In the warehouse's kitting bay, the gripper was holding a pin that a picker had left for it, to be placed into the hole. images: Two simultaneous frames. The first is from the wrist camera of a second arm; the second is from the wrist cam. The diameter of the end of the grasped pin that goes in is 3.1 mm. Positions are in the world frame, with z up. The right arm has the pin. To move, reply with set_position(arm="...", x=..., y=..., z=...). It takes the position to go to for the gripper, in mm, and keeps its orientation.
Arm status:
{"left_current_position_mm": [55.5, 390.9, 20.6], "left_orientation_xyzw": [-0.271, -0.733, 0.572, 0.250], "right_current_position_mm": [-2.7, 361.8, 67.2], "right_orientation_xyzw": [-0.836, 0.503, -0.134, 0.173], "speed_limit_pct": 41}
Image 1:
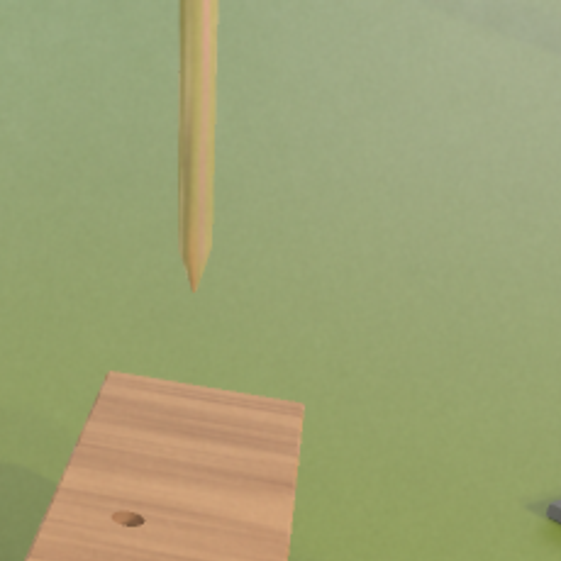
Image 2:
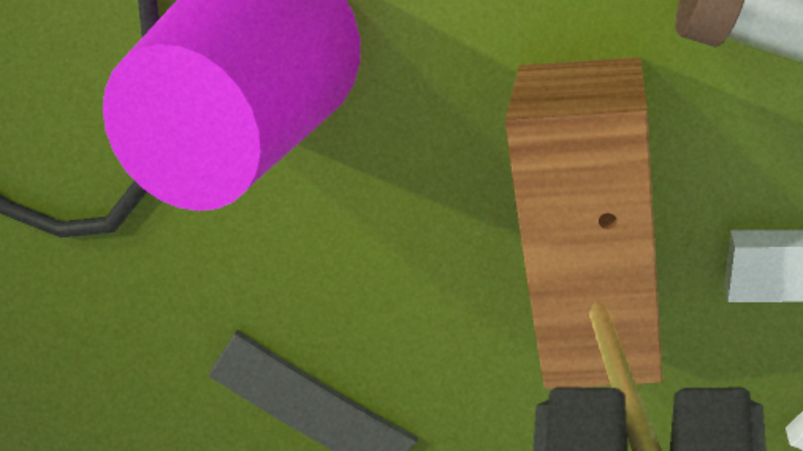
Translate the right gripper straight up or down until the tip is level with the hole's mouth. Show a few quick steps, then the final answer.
Now at [-2.7, 361.8, 67.2]
Move by [0.0, 0.0, -24.3]
x: -2.7 + 0.0 = -2.7
y: 361.8 + 0.0 = 361.8
z: 67.2 - 24.3 = 42.9
=> set_position(arm="right", x=-2.7, y=361.8, z=42.9)

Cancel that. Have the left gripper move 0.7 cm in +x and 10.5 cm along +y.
set_position(arm="left", x=62.5, y=495.9, z=20.6)
